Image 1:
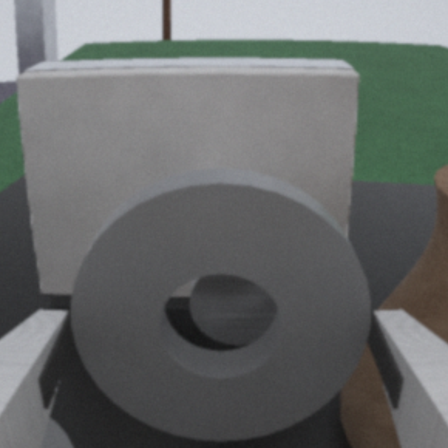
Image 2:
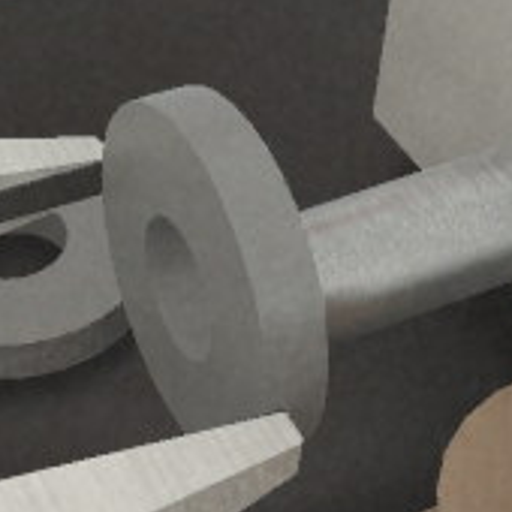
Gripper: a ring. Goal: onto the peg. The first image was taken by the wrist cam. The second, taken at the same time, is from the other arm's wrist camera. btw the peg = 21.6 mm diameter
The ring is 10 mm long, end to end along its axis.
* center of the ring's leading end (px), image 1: x=220, y=304
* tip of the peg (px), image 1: x=239, y=304
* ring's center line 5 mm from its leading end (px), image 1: x=220, y=316
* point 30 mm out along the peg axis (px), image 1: x=243, y=393
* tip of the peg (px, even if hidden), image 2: x=275, y=292
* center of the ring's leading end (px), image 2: x=234, y=270
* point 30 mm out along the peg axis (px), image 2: x=99, y=353
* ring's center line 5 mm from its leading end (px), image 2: x=205, y=279
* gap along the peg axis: 5.3 mm
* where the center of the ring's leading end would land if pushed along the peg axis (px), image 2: x=264, y=260
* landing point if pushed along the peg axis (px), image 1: x=220, y=291
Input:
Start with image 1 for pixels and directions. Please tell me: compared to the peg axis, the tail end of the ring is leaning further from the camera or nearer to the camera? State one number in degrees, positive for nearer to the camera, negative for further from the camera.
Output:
+2.0
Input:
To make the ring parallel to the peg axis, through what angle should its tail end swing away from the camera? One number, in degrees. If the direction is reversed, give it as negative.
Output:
+2.0
